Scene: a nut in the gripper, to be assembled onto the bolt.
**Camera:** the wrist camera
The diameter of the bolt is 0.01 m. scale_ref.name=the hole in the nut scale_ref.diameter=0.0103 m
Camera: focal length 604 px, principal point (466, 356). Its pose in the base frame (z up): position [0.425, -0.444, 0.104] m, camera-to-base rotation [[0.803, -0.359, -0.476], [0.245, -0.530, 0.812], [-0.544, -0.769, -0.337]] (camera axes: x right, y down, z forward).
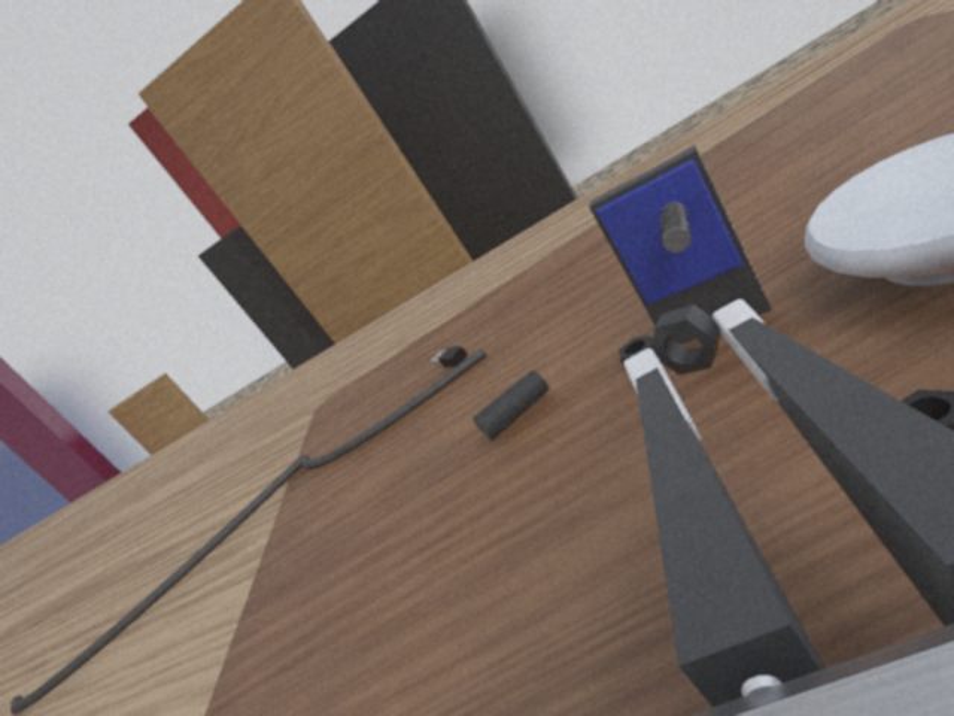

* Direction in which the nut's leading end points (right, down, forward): [0.50, -0.53, 0.69]
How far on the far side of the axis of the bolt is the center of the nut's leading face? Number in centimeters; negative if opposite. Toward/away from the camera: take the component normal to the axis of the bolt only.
0.3
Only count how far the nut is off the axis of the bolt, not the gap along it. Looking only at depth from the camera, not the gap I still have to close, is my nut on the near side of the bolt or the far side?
It's on the far side.
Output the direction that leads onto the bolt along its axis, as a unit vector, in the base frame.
[0.00, 1.00, 0.00]
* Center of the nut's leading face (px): (690, 332)
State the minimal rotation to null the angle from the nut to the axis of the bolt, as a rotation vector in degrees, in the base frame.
[6, 0, 15]
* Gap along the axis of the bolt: 6.3 cm
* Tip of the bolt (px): (676, 240)
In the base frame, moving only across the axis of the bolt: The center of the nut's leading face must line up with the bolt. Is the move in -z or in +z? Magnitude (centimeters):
0.3 cm +z
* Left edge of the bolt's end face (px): (662, 242)
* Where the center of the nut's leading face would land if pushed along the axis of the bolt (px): (680, 246)
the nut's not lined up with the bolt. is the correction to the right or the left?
to the left
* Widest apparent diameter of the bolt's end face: 28 px
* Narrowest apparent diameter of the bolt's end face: 24 px
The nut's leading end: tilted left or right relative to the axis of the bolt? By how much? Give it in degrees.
16 degrees right
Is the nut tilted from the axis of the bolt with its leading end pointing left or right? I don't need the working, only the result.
Right
